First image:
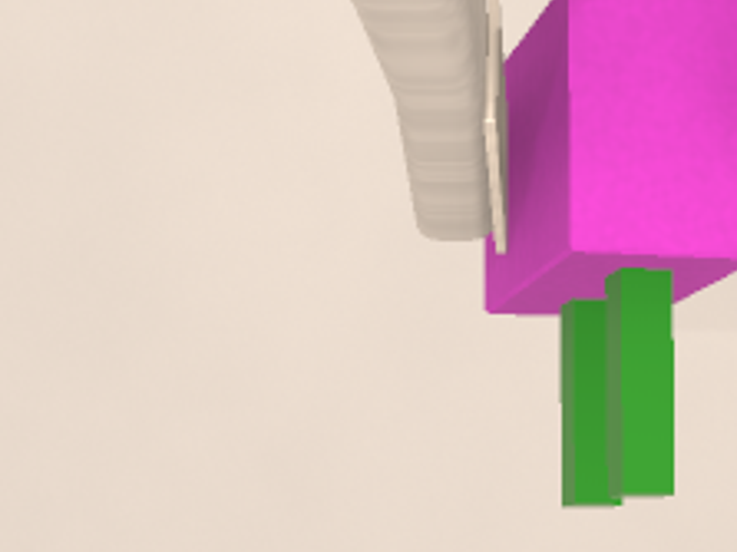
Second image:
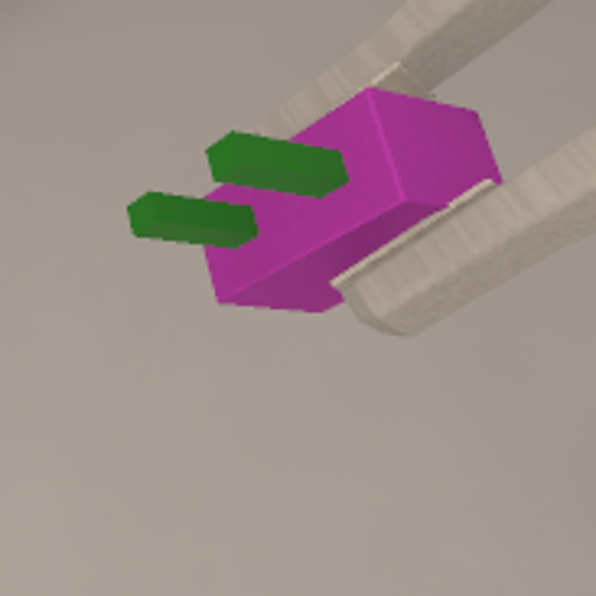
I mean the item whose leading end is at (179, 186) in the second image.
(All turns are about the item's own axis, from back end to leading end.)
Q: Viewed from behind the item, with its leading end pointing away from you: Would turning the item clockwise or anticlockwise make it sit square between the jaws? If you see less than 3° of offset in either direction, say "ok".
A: clockwise
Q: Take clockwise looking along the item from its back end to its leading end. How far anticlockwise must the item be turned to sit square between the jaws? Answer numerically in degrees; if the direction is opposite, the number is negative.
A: -16
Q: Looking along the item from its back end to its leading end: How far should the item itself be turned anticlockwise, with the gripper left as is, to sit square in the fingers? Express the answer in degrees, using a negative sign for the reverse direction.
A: -16
